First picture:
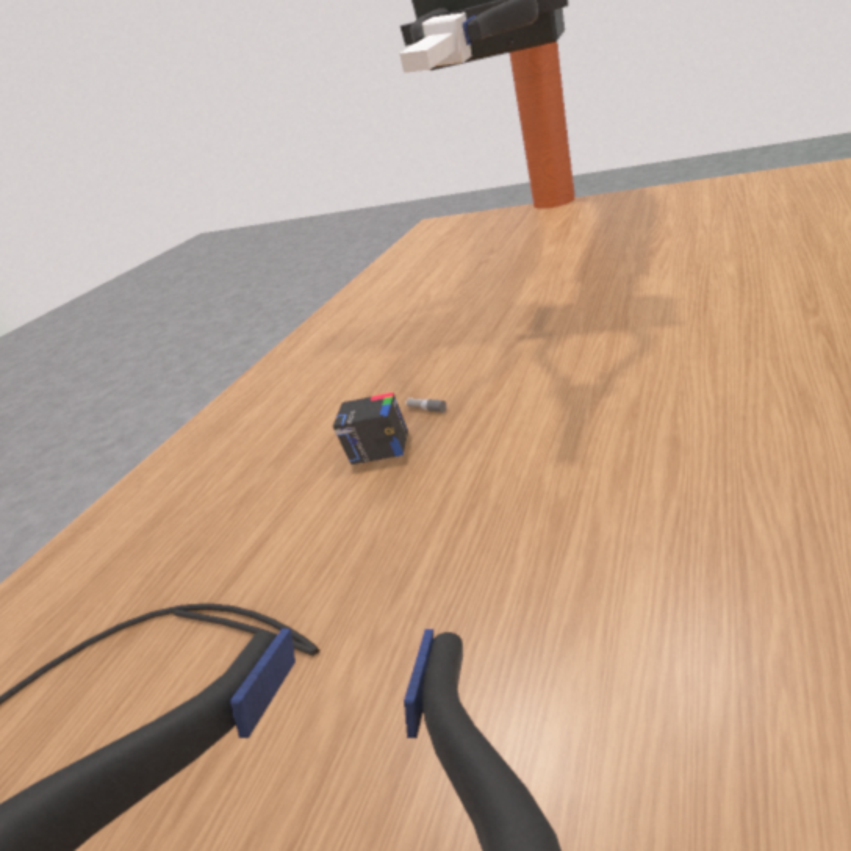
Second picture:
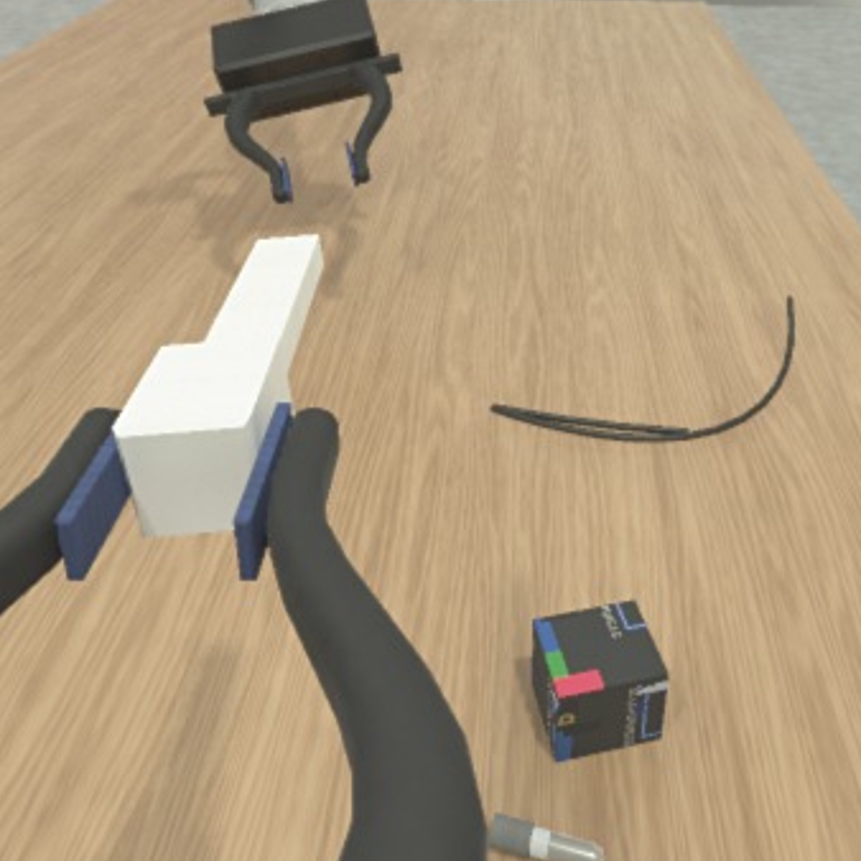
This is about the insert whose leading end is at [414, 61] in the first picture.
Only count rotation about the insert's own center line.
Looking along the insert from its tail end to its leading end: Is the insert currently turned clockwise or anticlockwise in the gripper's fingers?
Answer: anticlockwise
